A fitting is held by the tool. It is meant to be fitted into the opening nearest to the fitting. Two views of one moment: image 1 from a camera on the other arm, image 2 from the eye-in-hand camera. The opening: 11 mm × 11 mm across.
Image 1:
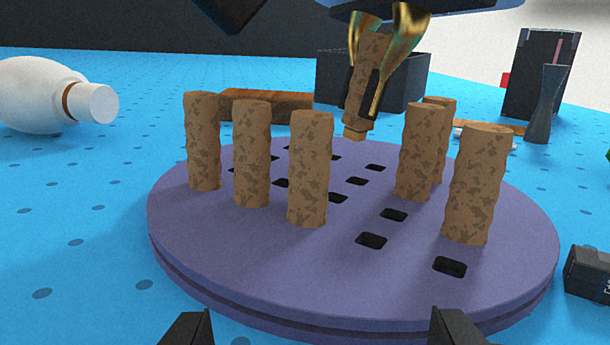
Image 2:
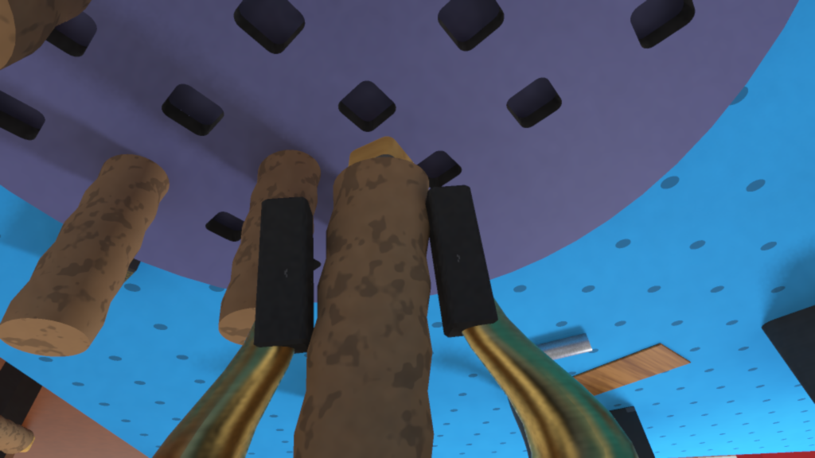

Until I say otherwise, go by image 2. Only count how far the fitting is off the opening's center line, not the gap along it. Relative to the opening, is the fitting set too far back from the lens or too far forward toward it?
Too far forward toward the lens, 3.3 mm.
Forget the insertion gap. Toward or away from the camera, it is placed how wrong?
Too much toward the camera
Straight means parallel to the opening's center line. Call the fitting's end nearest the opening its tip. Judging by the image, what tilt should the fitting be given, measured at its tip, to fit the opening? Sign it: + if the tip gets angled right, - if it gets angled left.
-4.0°
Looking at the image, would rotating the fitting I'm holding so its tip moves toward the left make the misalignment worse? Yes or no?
No
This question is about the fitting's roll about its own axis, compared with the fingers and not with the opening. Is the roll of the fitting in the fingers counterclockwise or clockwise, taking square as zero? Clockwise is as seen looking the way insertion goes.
Counterclockwise
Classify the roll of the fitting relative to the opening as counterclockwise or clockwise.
Clockwise
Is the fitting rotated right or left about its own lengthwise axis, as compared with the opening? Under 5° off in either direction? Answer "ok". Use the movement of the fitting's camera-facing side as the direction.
Right
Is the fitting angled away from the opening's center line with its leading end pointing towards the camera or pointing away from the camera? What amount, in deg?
6.9° towards
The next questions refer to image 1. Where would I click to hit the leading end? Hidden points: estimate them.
[353, 138]
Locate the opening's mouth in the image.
[357, 180]
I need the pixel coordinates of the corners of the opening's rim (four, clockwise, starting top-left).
[343, 181], [352, 175], [370, 180], [362, 186]
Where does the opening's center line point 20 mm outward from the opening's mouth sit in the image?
[361, 145]
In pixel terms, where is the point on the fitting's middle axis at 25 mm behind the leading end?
[365, 91]
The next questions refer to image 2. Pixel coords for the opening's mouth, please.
[367, 107]
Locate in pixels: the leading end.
[382, 159]
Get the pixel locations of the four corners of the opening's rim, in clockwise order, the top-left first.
[333, 106], [367, 76], [400, 108], [367, 135]
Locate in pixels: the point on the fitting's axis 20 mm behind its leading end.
[376, 247]
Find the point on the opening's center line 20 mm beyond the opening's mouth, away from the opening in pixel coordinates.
[366, 161]
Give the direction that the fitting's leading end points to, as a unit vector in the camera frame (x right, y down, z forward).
[0.02, -0.82, 0.57]
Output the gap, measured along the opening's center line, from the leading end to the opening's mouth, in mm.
23.3
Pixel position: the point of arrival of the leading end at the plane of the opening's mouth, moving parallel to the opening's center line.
[380, 95]
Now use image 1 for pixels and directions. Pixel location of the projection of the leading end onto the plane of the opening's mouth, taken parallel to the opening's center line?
[349, 179]
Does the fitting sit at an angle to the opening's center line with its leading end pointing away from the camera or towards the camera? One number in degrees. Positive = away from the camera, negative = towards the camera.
1.0
